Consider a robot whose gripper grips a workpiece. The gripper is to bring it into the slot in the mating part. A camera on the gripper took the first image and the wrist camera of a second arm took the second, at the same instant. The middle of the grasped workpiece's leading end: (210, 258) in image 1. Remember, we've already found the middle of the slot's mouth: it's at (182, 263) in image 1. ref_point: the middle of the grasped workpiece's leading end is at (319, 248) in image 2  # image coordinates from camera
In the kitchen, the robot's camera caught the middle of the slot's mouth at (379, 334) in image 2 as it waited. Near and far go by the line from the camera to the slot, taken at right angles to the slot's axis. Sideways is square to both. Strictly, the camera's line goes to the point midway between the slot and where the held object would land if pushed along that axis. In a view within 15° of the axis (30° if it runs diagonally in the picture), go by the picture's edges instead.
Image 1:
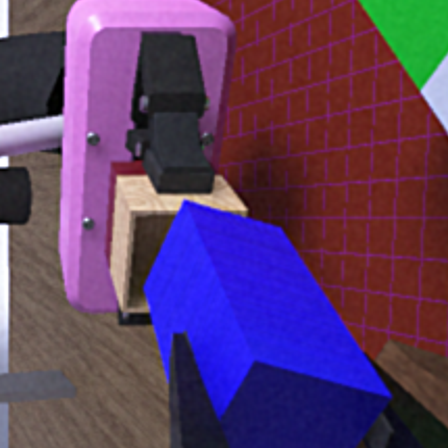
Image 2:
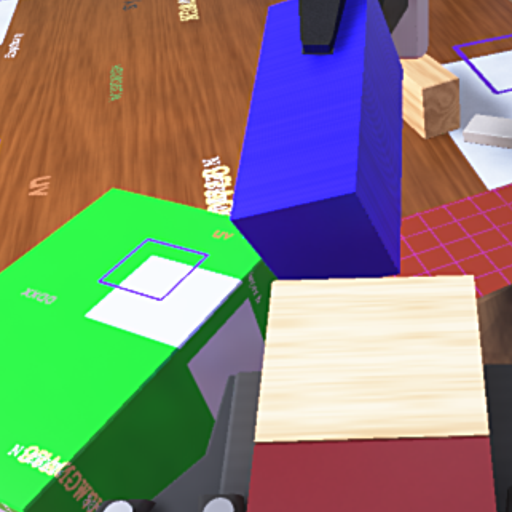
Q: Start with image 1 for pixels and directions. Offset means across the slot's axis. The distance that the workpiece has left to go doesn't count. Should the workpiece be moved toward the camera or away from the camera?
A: away from the camera
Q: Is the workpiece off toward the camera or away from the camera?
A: toward the camera
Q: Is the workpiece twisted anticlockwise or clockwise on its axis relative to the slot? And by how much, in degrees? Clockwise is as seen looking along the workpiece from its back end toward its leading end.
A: clockwise, 16.6 degrees
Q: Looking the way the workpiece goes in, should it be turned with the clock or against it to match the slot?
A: Against it
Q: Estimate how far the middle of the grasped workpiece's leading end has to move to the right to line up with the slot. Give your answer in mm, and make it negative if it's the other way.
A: -8
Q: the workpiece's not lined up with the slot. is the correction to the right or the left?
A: to the left
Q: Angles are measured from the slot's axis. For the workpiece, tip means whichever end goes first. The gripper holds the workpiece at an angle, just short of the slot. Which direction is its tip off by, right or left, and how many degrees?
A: Right, 2.8 degrees
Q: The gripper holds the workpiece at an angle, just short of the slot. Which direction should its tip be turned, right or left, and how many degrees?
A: Left, 2.8 degrees
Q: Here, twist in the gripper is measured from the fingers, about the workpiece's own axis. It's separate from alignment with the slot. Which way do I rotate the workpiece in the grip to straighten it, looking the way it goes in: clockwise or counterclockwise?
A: counterclockwise
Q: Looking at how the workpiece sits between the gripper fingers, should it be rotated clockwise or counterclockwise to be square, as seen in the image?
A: Counterclockwise
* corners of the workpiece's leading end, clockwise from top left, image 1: (183, 198), (280, 227), (234, 312), (143, 287)
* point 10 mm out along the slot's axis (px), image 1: (189, 278)
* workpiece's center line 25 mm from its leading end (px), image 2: (327, 163)
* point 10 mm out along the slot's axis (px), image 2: (379, 293)
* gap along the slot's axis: 23 mm
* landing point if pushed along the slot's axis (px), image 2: (313, 339)
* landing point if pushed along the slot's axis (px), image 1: (191, 223)
